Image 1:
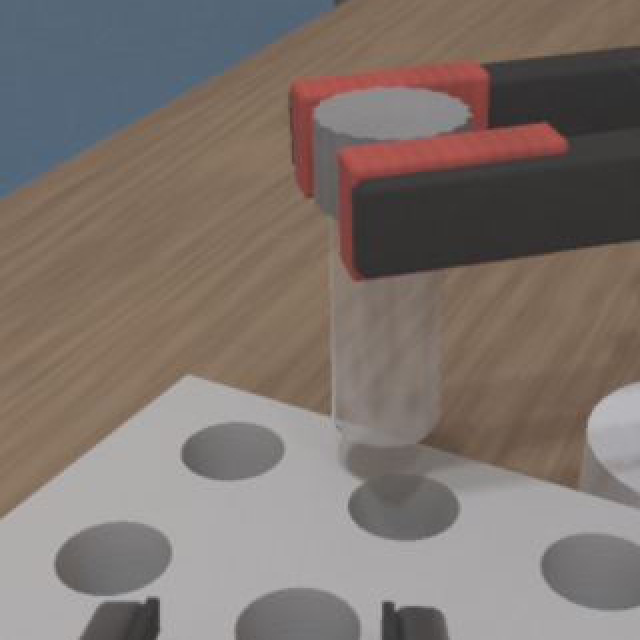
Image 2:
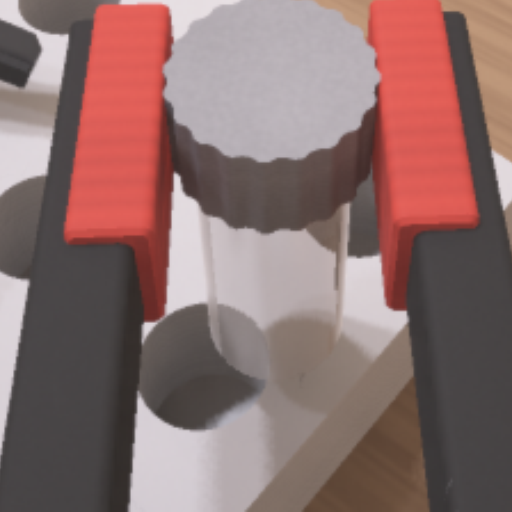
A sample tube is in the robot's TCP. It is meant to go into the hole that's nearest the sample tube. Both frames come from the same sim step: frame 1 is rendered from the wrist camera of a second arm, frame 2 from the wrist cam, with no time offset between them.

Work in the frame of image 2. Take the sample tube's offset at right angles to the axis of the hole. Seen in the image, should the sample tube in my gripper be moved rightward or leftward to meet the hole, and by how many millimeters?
Leftward, 10.0 mm
